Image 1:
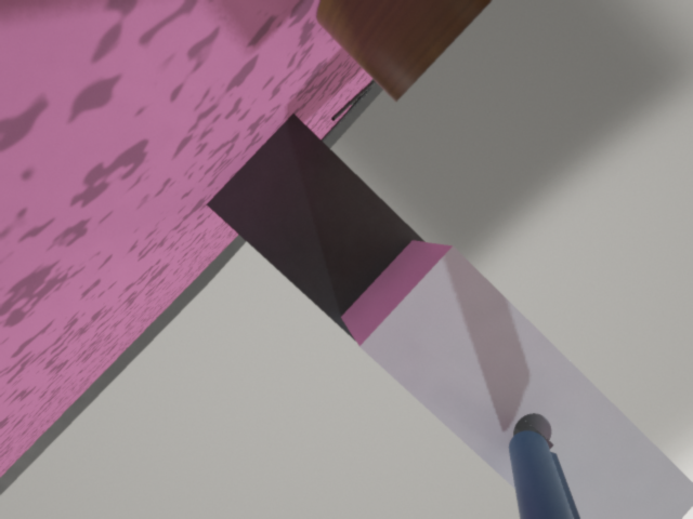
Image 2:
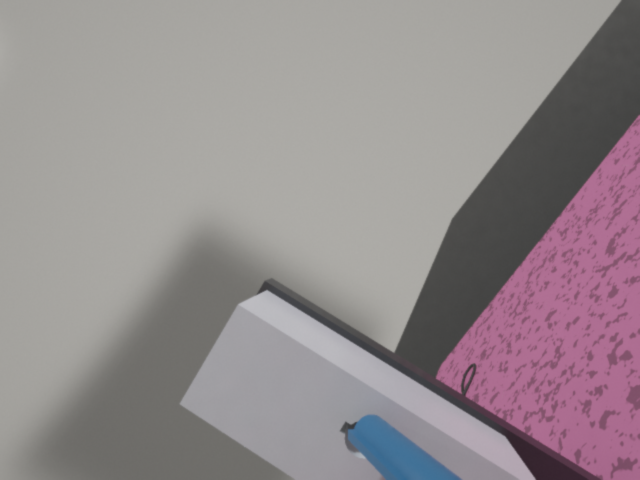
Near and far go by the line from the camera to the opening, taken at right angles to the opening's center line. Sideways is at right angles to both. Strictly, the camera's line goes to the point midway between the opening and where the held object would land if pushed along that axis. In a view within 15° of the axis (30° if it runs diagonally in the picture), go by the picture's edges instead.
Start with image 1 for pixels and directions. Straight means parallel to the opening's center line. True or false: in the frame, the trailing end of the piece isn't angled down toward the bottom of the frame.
False

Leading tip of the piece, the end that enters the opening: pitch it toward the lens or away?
Toward the lens

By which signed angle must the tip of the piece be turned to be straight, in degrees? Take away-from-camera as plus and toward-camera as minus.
-16°

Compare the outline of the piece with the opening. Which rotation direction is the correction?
Clockwise

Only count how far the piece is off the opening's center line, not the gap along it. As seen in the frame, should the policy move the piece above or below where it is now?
Above

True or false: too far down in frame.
True
